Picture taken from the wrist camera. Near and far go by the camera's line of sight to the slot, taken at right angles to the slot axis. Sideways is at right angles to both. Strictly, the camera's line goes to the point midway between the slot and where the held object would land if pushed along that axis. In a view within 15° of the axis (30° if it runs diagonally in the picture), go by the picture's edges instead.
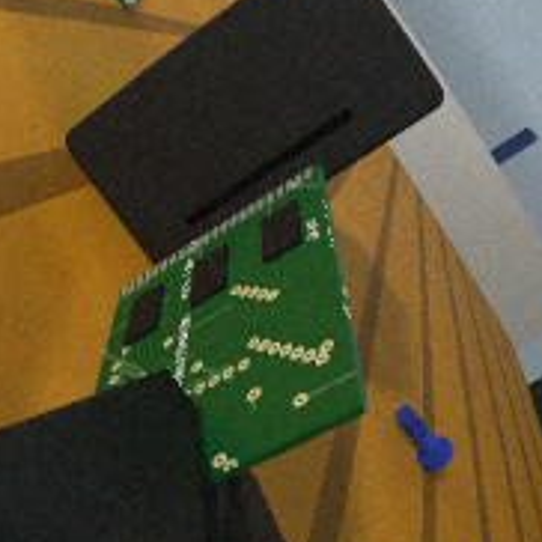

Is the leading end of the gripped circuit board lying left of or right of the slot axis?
Left
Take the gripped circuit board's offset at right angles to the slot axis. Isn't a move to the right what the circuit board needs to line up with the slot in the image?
Yes
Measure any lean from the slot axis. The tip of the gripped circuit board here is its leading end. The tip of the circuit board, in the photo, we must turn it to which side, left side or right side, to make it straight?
right
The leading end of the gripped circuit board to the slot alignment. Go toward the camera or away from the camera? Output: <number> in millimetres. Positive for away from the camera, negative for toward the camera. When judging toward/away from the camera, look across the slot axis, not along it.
-5
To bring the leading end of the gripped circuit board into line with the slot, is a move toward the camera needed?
Yes
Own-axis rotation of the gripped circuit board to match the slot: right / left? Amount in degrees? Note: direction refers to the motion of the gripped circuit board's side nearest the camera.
Left, 1 deg
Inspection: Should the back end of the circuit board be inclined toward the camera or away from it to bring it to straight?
The back end should be inclined 6° toward the camera.
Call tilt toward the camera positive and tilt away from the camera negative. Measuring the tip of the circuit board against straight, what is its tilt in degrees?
+6°
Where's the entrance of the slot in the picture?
x=265, y=170
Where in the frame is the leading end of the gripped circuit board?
x=215, y=231
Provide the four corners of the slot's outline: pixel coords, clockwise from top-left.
x=182, y=219, x=346, y=107, x=353, y=118, x=189, y=229
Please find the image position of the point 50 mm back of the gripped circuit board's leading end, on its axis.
x=198, y=437
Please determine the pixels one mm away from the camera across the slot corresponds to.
4.3
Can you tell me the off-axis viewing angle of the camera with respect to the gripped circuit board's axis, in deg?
31 deg
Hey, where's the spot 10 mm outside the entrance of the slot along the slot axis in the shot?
x=258, y=181
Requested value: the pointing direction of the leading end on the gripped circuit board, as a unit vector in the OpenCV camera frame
[-0.01, -0.50, 0.86]
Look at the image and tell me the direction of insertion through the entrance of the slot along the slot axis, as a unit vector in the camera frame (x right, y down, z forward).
[0.14, -0.30, 0.94]
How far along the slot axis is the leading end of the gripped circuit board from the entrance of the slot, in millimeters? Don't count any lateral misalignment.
Can't tell exactly at this size: probably 22 to 38 mm. A closer look would help.
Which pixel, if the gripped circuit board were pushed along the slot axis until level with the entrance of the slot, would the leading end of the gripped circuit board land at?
x=245, y=184
